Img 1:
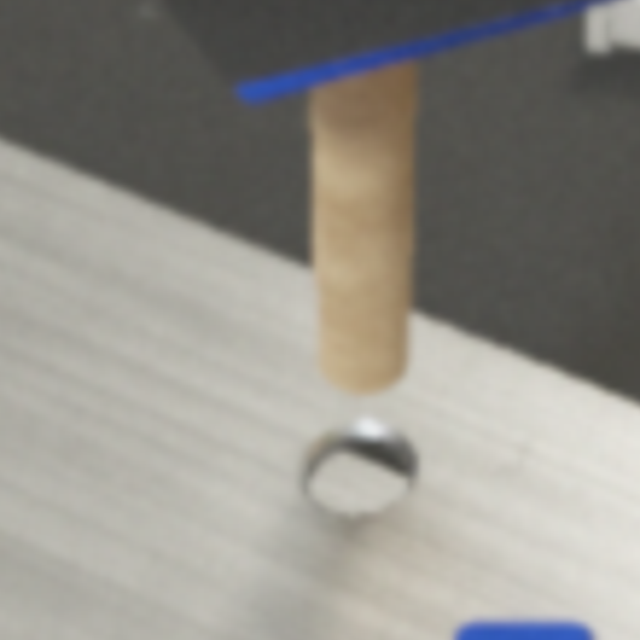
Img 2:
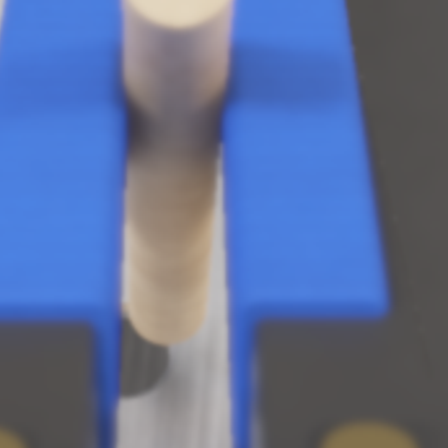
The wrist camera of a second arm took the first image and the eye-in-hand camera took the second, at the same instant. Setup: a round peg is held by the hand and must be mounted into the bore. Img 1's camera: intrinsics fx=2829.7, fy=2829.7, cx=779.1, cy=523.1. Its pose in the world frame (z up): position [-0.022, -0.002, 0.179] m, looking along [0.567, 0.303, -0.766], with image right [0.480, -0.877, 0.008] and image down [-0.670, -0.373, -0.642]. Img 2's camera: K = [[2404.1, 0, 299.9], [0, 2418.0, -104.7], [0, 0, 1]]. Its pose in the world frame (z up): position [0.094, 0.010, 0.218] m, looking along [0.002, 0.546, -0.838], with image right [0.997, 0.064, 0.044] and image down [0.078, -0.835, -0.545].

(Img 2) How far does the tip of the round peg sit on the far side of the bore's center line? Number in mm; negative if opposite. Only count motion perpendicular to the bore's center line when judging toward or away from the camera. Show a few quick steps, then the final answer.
Img 2: tip at [168, 306], bore at [125, 350]
Img 1: tip at [363, 360], bore at [358, 468]
Let g be the gap along the axis, d the offset away from img 2's camera, and s the offset to the right in img 2
s ≈ 3.7 mm
In img 2 it looks 3.4 mm out along the axis: 0.38 g + 0.92 d - 0.02 s = 3.4
In img 1 it looks 7.6 mm out along the axis: 0.67 g + 0.42 d + 0.62 s = 7.6
Solving: g = 7.5 mm, d = 0.7 mm
Answer: 0.7
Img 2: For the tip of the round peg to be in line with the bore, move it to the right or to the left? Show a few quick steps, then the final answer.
Tip at [168, 306], bore at [125, 350]
Gap along the axis ≈ 7.6 mm
Pushed straight in, it lands at [168, 341]
Its miss has a component of 42.8 px to the right
Scale that way ≈ 11.69 px/mm
Offset = 42.8 / 11.69 = 3.7 mm
Answer: Left
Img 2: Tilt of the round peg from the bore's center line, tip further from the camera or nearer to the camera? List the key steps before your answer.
If it were straight, the round peg would be seen about 23° from end-on
It's seen about 17° from end-on
Its top leans 23 - 17 = 6° nearer to the camera, so its tip points further from the camera
Answer: Further
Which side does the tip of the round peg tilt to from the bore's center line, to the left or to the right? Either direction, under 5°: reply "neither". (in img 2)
neither
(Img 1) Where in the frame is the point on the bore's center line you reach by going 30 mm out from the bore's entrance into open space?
[309, 162]
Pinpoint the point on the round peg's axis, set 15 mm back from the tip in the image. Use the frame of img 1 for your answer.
[363, 213]
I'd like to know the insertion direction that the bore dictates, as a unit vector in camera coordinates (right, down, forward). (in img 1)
[-0.01, 0.64, 0.77]
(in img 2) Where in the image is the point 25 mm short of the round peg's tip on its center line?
[171, 205]
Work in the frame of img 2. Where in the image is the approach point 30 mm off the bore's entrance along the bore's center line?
[118, 194]
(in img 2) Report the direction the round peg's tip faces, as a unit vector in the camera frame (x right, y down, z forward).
[-0.06, 0.45, 0.89]
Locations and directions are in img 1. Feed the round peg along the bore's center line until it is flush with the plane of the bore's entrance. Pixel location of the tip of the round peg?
[373, 431]
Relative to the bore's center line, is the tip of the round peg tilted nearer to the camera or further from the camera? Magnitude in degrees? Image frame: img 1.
3° further
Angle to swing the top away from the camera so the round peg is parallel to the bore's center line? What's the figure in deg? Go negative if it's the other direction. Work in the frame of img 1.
3
